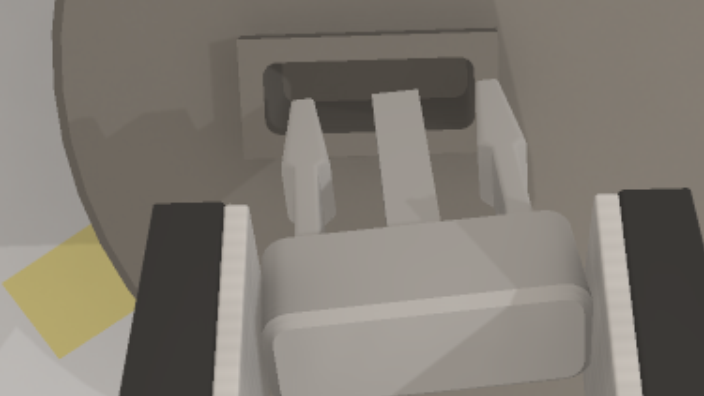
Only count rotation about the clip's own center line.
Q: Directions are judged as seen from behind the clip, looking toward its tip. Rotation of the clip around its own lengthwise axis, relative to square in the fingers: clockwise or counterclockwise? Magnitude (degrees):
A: 3 degrees counterclockwise
